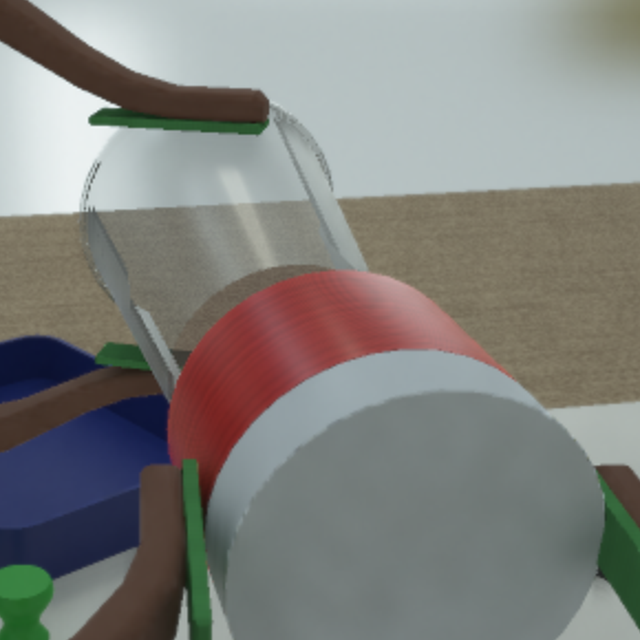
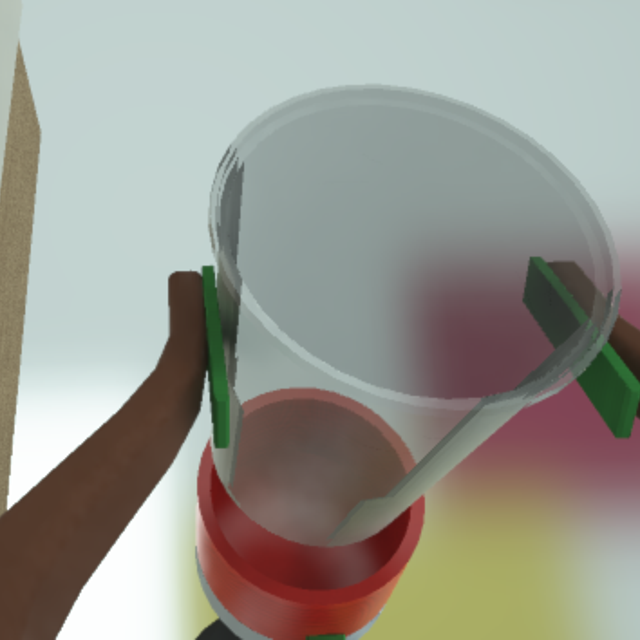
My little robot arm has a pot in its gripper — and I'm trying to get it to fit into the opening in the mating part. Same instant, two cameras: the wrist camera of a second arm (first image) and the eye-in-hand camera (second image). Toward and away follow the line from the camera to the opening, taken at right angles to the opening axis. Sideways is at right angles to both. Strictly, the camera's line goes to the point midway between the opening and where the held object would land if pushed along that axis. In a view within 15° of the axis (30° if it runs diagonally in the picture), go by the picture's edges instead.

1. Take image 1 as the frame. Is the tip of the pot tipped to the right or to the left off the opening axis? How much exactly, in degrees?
left, 3°
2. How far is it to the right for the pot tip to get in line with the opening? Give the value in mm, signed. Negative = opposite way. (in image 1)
1.2
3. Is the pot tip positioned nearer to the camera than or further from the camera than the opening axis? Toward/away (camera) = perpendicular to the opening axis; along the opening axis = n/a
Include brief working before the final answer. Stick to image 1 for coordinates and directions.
Image 1: tip at (283, 371), opening at (322, 419)
Image 2: tip at (312, 444), opening at (309, 488)
Let g be the gap along the axis, d the offset away from image 1's camera, and s the offset to the right in image 1
s ≈ -1.2 mm
In image 1 it looks 10.2 mm out along the axis: 0.53 g - 0.85 d - 0.01 s = 10.2
In image 2 it looks -1.5 mm across the axis (right is positive): -0.98 d + 0.2 s = -1.5
Solving: g = 21.3 mm, d = 1.3 mm
So: further
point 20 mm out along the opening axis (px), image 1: (287, 364)
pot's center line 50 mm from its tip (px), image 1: (222, 248)
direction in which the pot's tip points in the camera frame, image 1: [0.14, 0.51, -0.85]
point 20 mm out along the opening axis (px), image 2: (320, 446)
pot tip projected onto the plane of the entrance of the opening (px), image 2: (301, 489)
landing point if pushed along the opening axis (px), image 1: (320, 429)
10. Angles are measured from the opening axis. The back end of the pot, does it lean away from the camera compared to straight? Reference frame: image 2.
Yes
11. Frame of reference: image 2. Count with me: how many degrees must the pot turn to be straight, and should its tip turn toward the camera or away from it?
2 degrees, away from the camera.
